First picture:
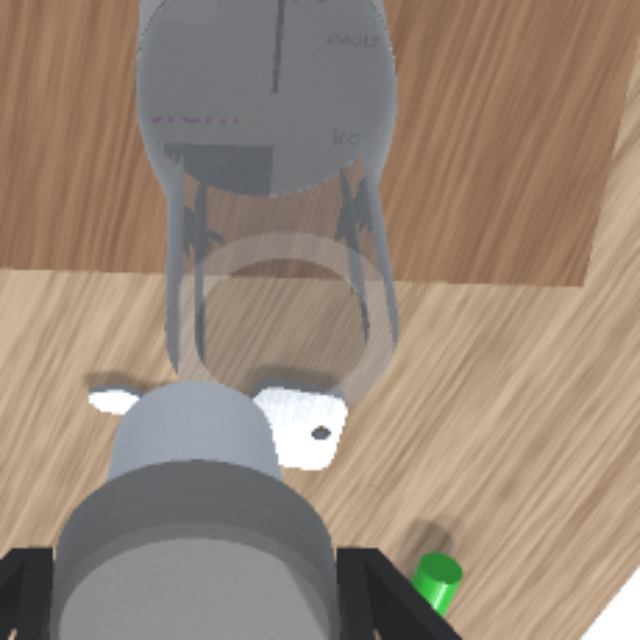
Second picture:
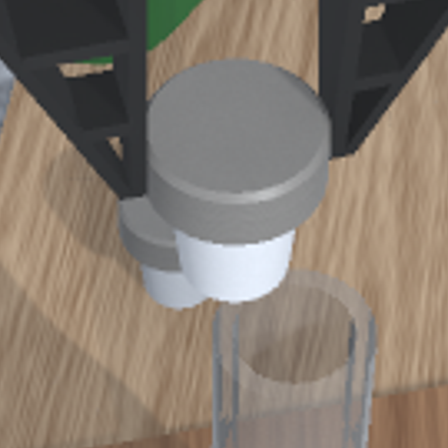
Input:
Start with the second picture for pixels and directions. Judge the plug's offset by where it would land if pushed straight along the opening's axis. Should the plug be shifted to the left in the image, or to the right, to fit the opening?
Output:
It should be shifted to the right.

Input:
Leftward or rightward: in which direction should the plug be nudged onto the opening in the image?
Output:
Rightward

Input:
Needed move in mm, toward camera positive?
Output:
-2 mm

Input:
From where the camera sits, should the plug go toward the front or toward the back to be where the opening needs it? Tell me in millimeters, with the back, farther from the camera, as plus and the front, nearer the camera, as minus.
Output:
+2 mm

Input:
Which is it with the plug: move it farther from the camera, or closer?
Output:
Move it farther from the camera, 2 mm.
